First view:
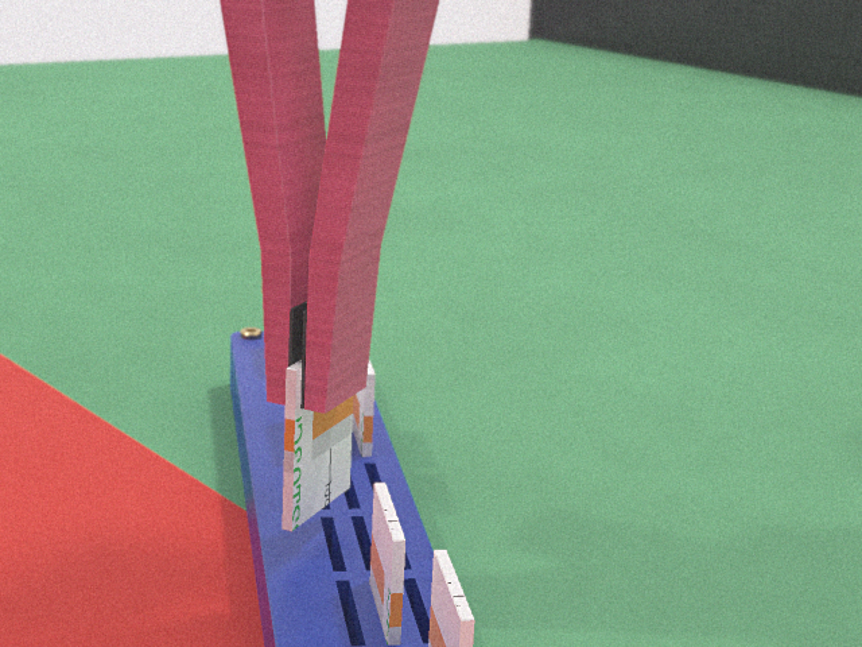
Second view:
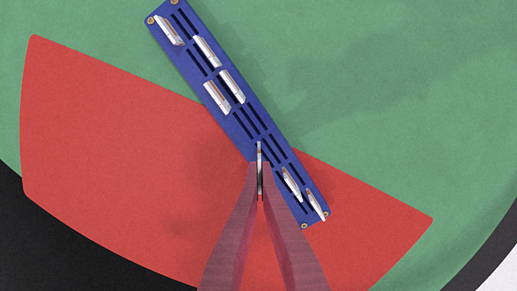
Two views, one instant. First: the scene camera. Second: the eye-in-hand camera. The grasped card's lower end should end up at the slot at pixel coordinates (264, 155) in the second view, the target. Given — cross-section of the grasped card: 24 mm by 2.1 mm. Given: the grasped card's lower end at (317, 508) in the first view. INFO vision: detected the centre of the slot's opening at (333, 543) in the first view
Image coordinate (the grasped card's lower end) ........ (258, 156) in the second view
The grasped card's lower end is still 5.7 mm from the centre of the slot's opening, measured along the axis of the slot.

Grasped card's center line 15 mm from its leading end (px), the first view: (319, 436)
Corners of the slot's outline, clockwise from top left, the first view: (320, 517), (332, 516), (346, 571), (333, 571)
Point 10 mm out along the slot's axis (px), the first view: (334, 495)
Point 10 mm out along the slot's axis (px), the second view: (265, 161)
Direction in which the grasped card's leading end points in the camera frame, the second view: [0.00, -0.38, 0.92]
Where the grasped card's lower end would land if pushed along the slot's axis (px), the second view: (258, 153)
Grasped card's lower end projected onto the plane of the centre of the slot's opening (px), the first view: (316, 535)

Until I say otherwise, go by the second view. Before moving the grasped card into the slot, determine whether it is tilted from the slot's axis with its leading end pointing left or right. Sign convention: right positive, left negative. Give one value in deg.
0

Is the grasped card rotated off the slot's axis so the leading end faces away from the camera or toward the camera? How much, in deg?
0 degrees

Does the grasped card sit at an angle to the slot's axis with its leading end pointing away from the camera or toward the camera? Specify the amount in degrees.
0 degrees

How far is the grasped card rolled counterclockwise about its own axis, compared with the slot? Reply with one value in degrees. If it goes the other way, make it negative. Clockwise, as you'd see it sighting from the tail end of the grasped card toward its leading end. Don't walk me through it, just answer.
-33

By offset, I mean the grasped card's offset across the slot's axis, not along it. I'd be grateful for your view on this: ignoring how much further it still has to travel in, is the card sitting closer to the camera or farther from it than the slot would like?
closer

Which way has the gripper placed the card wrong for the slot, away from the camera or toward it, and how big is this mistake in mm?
Toward the camera, 2 mm.
